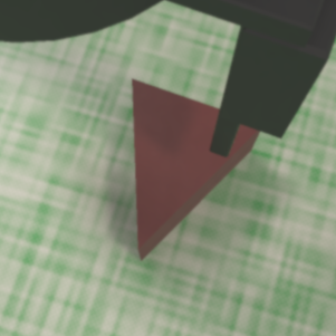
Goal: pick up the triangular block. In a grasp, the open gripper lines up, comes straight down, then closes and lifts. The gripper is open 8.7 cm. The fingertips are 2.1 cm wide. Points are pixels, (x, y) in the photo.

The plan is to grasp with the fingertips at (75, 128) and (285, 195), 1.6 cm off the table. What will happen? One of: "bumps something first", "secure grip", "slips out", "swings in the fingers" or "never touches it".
secure grip
